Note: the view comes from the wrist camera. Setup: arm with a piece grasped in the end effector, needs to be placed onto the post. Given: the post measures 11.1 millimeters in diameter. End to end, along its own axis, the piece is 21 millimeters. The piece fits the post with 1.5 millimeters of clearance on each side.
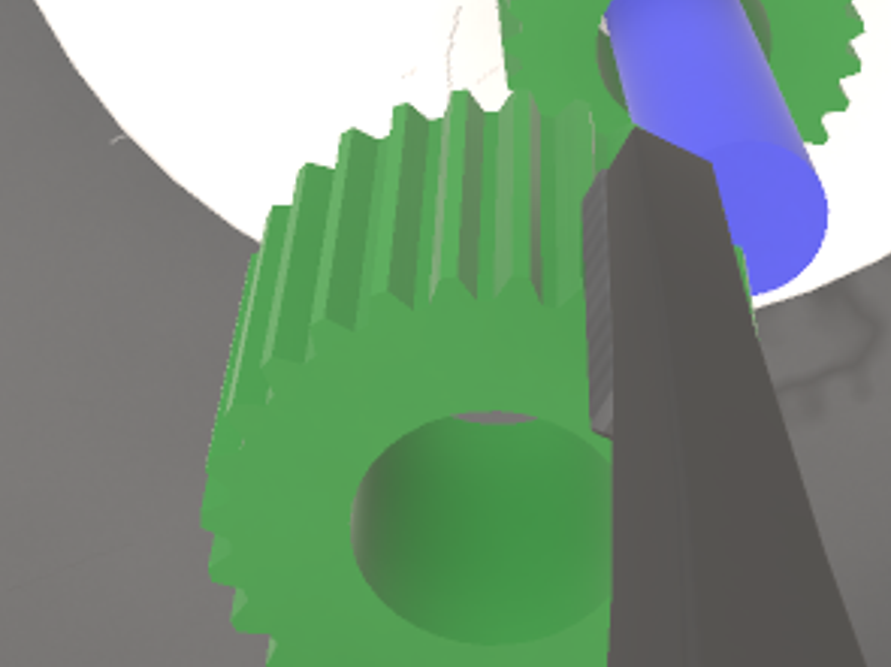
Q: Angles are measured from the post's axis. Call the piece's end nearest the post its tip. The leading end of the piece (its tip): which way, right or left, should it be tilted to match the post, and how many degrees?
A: Left, 4°
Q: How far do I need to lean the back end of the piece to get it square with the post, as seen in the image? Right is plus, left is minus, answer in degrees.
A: 4°
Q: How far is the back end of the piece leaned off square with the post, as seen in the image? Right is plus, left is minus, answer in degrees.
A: -4°
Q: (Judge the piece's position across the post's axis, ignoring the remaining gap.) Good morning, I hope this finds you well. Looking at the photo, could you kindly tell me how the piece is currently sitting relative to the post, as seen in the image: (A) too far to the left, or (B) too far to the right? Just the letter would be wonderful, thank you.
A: A
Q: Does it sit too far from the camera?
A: No.
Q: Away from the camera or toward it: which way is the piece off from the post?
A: toward
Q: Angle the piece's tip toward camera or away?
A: away
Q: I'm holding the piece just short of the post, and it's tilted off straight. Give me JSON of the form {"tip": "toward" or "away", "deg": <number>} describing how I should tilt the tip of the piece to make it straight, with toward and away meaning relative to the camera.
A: {"tip": "away", "deg": 5}
